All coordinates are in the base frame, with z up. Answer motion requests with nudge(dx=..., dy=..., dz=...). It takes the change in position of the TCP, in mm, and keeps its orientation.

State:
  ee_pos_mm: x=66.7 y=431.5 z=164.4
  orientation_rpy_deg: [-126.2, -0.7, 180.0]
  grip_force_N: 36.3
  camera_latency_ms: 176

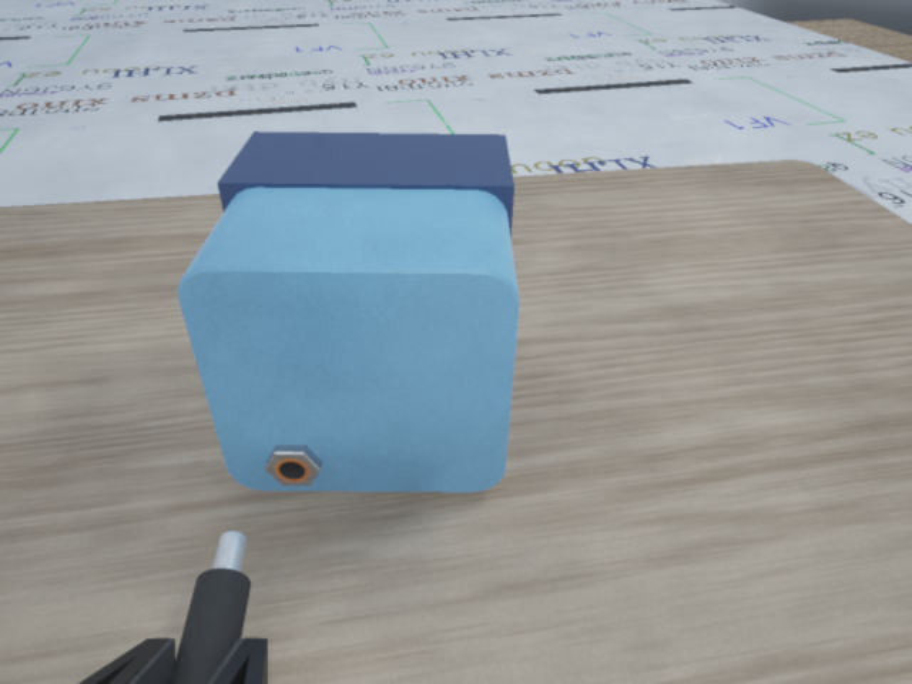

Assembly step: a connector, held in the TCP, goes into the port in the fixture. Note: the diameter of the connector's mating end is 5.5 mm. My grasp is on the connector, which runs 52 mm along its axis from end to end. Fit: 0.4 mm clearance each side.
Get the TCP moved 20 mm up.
nudge(dx=0.0, dy=0.0, dz=20.0)
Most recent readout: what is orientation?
[-126.2, -0.7, 180.0]
